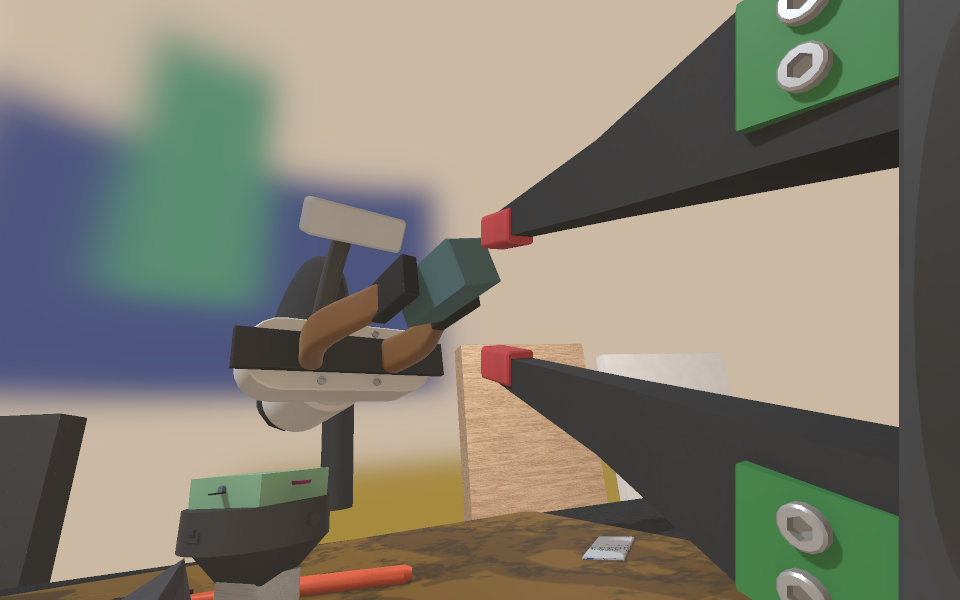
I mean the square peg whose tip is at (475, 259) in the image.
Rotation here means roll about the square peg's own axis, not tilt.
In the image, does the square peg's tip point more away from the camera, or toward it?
Toward
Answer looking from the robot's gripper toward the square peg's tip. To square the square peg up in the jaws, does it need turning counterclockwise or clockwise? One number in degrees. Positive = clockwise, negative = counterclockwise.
-16.5
